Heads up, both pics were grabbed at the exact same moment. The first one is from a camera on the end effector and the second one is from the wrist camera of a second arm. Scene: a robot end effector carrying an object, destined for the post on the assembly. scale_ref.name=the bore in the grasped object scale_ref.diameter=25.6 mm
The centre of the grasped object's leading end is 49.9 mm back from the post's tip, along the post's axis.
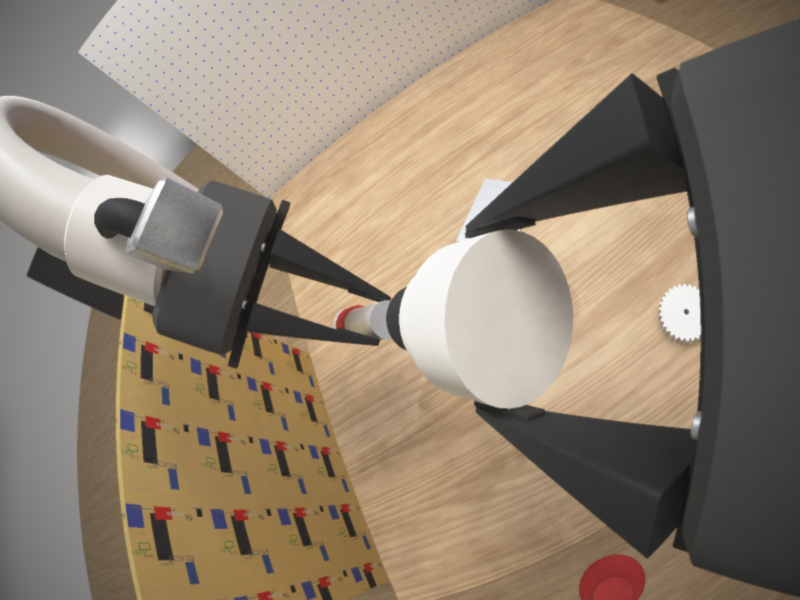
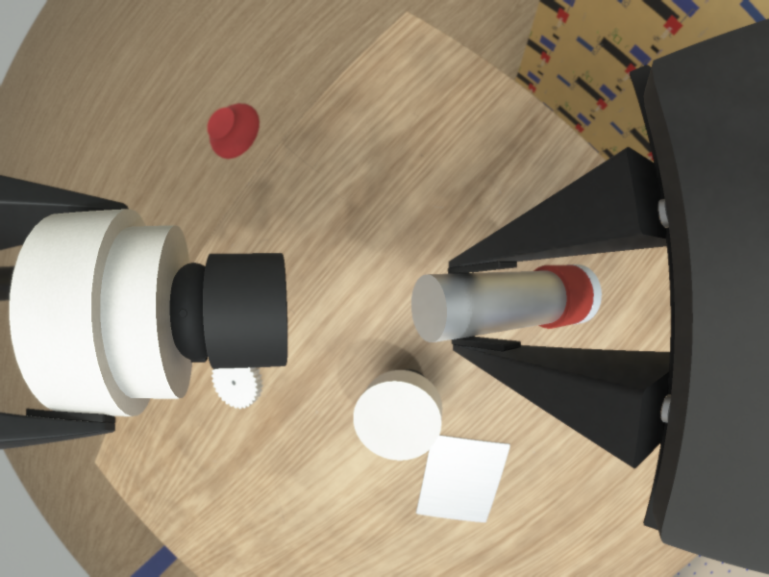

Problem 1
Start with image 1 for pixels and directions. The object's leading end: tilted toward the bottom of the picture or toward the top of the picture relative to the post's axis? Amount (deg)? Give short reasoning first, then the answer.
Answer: Leading end at (416, 318)
50 mm back along its center line: (482, 318)
If it were straight, that would be at (475, 311)
The difference has a component of 8.5 px toward the bottom of the picture
At about 2.78 px/mm, that's 8.5 / 2.78 = 3.1 mm
Its tail end leans asin(3.1 / 50) = 4° that way, so its leading end points toward the top of the picture
So: up, 4°

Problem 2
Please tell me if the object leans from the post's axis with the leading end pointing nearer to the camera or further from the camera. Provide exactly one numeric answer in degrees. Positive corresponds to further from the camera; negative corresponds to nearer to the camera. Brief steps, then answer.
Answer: If it were straight, the object would be seen about 25° from end-on
It's seen about 29° from end-on
Its tail end leans 29 - 25 = 4° further from the camera, so its leading end points nearer to the camera
So: -4

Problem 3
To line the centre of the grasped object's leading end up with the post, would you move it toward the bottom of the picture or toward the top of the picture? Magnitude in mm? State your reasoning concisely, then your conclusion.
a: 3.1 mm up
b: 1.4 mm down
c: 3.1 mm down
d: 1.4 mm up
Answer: Leading end at (416, 318), post at (388, 319)
Gap along the axis ≈ 49.9 mm
Pushed straight on, it lands at (381, 323)
Its miss has a component of 2.3 px toward the bottom of the picture
Scale that way ≈ 1.66 px/mm
Offset = 2.3 / 1.66 = 1.4 mm
So: d

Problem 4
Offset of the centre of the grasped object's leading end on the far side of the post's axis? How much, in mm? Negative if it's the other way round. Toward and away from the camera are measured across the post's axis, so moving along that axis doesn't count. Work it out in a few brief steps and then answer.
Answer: Image 1: leading end at (416, 318), post at (388, 319)
Image 2: leading end at (283, 309), post at (427, 308)
Let g be the gap along the axis, d the offset away from image 1's camera, and s the offset downward in image 1
s ≈ 1.4 mm
In image 1 it looks 13.3 mm out along the axis: 0.36 g + 0.93 d - 0.01 s = 13.3
In image 2 it looks 40.5 mm out along the axis: 0.85 g + 0.49 d + 0.18 s = 40.5
Solving: g = 50.3 mm, d = -5.2 mm
So: -5.2
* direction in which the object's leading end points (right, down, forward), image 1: [-0.44, 0.04, 0.90]
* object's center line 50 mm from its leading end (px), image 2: (117, 312)
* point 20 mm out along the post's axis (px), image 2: (374, 313)
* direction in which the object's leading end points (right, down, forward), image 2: [0.94, -0.02, 0.35]
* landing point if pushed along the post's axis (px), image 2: (433, 299)

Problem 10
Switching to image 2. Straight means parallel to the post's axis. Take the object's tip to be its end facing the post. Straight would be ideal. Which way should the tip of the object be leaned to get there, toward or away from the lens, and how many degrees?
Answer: Away from the lens, 4°

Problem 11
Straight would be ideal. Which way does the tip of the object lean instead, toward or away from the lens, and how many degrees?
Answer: Toward the lens, 4°
